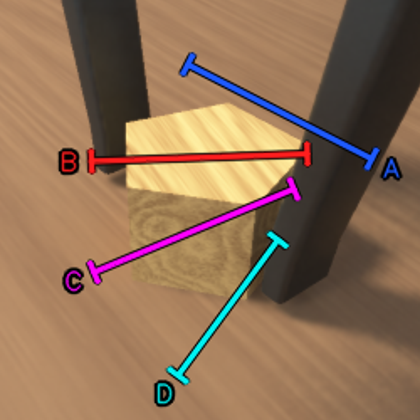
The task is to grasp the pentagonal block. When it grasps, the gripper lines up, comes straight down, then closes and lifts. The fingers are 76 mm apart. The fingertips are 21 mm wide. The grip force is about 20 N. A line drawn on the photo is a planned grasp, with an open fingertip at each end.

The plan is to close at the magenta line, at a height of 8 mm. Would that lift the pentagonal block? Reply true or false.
true
